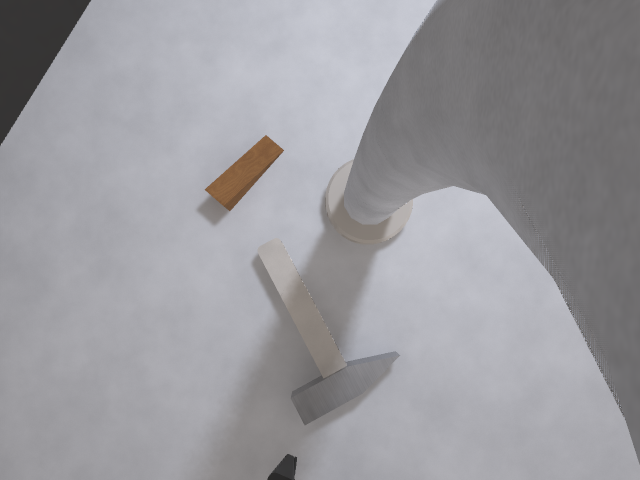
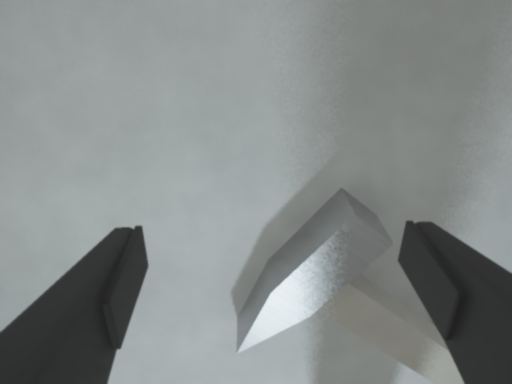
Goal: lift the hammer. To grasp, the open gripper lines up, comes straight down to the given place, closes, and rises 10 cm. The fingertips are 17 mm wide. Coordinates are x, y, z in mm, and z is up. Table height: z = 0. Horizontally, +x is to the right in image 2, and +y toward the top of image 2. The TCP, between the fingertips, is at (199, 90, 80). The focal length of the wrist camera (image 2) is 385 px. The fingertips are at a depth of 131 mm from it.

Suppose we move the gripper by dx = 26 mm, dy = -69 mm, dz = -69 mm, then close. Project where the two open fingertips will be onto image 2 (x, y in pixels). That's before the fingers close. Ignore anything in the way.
(233, 272) and (381, 269)

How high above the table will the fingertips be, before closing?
11 mm

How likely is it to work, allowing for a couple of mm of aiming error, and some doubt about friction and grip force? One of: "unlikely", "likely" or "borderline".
borderline

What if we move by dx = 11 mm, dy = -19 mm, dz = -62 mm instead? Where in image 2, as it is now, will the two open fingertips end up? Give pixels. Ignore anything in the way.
(200, 204) and (371, 201)

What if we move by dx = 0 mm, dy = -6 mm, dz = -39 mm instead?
(167, 205) and (366, 201)

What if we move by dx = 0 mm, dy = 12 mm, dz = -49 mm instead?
(167, 158) and (365, 155)

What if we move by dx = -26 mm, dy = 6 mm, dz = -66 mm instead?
(120, 157) and (300, 154)

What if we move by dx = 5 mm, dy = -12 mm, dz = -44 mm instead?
(182, 211) and (372, 208)

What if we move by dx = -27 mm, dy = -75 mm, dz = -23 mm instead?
(121, 347) and (301, 341)

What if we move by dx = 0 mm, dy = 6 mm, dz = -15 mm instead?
(152, 209) and (389, 204)

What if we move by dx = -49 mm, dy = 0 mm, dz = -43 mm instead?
(53, 189) and (254, 186)
